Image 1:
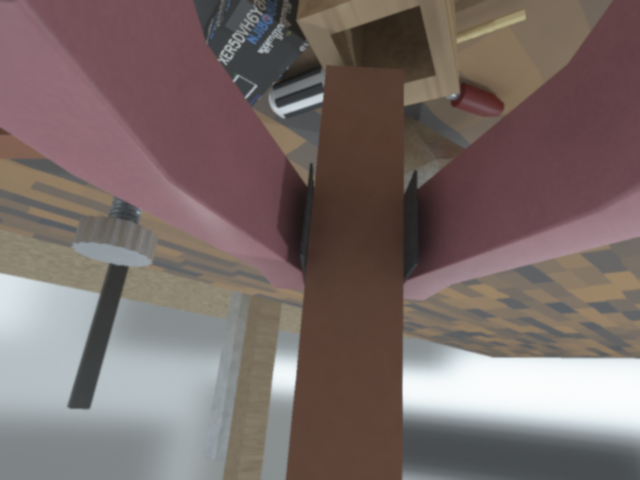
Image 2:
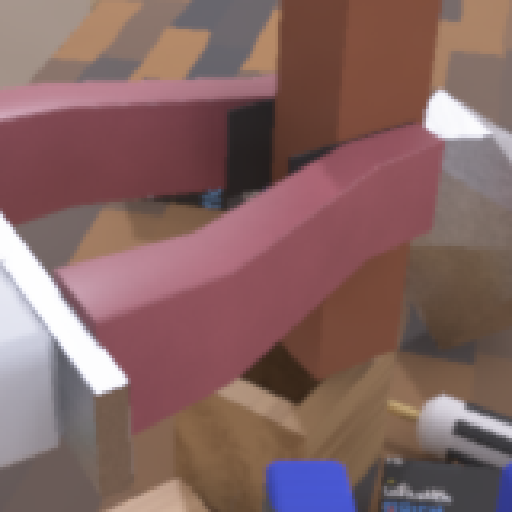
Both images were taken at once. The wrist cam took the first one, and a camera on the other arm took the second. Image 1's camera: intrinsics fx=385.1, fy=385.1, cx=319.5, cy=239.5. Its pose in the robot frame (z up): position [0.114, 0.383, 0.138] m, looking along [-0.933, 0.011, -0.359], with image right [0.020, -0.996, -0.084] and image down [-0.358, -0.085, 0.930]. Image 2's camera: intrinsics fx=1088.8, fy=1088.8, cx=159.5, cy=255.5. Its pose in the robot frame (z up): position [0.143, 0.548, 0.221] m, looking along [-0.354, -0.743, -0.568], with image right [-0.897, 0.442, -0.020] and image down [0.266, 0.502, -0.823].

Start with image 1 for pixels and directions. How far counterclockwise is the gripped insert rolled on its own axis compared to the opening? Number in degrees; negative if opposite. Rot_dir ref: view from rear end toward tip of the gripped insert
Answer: -25

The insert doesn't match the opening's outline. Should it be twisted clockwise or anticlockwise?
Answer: anticlockwise

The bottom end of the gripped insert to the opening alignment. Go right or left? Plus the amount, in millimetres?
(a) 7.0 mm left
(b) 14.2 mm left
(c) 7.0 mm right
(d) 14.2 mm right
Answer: c

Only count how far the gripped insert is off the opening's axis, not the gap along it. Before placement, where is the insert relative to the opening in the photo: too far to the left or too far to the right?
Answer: It's too far to the left.

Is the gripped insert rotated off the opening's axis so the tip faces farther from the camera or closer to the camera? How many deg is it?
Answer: 0°

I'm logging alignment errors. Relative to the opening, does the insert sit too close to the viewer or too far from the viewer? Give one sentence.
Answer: It sits too far from the viewer.

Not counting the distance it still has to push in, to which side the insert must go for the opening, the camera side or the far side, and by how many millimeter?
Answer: To the camera side, 9.2 mm.
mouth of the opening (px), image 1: (385, 56)
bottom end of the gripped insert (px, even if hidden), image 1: (361, 93)
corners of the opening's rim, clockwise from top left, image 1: (329, 34), (419, 5), (436, 75), (359, 94)
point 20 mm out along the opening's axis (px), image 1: (383, 108)
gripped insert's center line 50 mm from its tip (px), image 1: (353, 235)
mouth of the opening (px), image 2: (281, 357)
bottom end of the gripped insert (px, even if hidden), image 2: (329, 340)
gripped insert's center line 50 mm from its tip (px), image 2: (344, 166)
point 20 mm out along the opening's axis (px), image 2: (285, 294)
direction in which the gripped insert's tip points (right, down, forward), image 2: [0.02, 0.82, 0.57]
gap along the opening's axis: 6.3 mm
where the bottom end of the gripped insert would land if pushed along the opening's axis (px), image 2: (327, 359)
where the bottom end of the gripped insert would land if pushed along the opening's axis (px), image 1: (362, 78)

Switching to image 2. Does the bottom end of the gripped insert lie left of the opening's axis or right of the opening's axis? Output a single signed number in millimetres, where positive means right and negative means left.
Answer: 11.6

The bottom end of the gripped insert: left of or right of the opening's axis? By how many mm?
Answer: right, 11.6 mm
